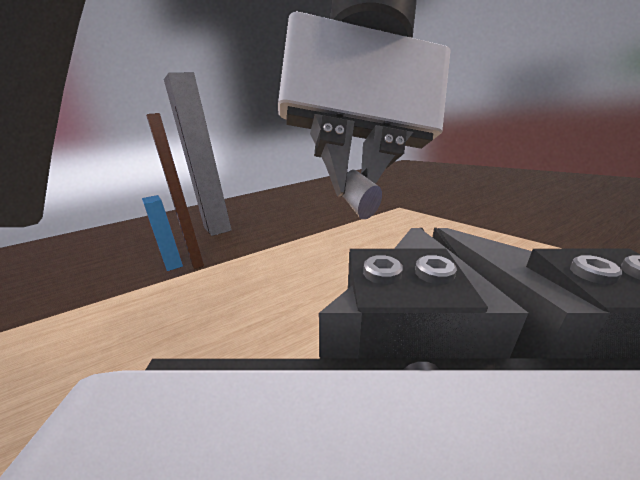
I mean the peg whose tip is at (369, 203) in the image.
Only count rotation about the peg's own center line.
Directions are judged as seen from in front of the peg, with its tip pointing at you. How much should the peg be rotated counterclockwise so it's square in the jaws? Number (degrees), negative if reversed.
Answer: 14
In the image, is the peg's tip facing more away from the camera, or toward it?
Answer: Toward
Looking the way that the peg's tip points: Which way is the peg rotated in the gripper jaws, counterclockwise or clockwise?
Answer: Counterclockwise
